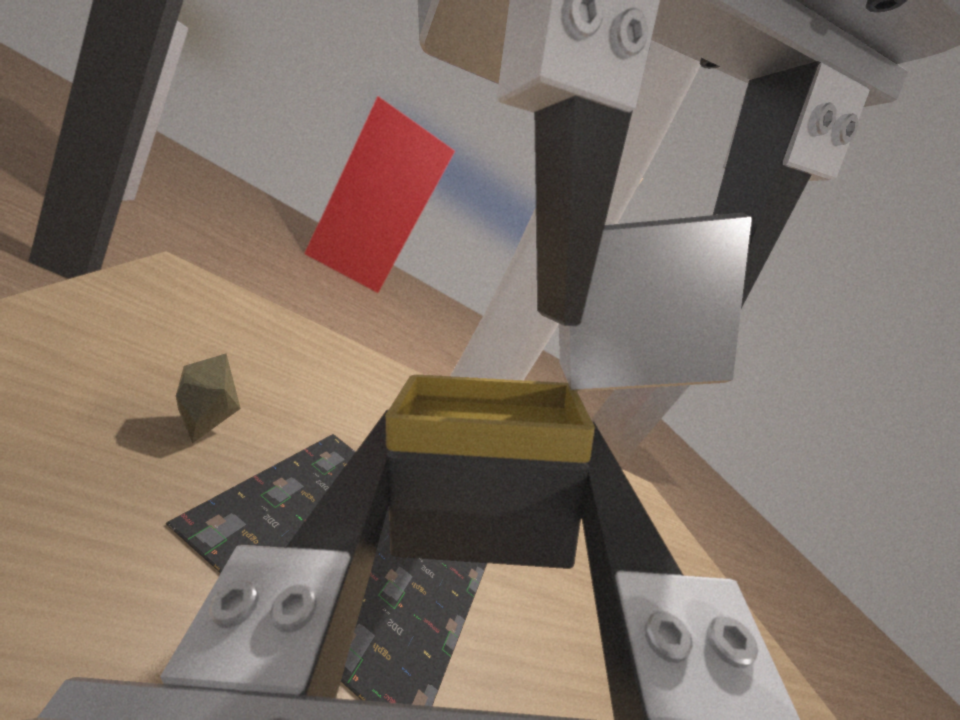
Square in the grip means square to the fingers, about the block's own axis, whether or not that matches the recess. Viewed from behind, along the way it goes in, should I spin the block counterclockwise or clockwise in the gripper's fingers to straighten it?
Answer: counterclockwise
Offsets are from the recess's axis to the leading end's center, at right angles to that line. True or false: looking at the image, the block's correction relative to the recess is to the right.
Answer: False
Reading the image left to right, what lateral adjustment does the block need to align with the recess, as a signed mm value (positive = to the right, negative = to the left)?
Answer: -30.4 mm
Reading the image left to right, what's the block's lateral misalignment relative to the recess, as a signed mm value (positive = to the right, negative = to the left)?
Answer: +30.4 mm
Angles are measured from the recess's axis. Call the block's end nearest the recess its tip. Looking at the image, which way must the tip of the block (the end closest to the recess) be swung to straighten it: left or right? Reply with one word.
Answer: left
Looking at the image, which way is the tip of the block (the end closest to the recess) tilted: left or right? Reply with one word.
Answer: right
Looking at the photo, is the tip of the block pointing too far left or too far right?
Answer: It's pointing too far right.
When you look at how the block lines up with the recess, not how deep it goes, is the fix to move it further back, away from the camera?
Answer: No
